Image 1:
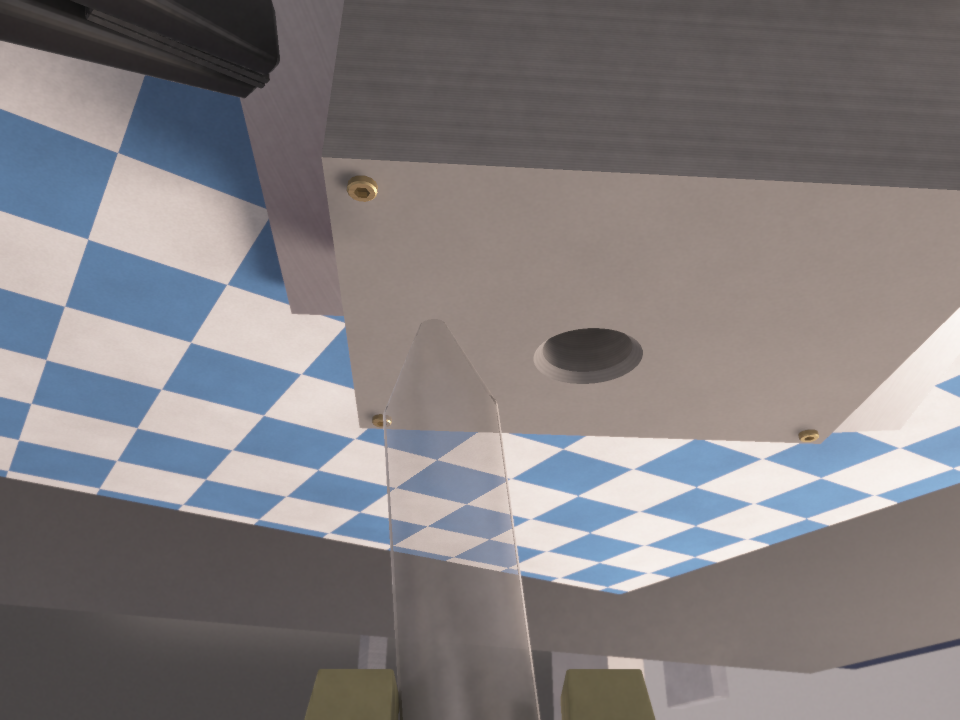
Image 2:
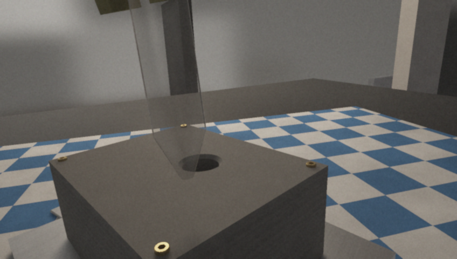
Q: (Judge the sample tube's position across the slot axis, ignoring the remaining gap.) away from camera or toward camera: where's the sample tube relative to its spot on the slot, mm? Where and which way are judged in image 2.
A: toward camera, 41.9 mm

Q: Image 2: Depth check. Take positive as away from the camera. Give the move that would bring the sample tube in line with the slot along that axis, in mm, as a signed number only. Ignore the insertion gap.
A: +41.9

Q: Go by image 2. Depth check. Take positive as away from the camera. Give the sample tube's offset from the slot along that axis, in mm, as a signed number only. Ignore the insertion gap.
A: -41.9

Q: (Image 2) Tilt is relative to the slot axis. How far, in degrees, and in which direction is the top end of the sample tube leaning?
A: 4° to the left

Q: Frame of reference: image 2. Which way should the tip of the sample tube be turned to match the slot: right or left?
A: Left

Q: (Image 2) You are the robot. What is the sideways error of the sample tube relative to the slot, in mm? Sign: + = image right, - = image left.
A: -5.7 mm

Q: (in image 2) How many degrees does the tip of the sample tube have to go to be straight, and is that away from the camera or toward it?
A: 5°, away from the camera
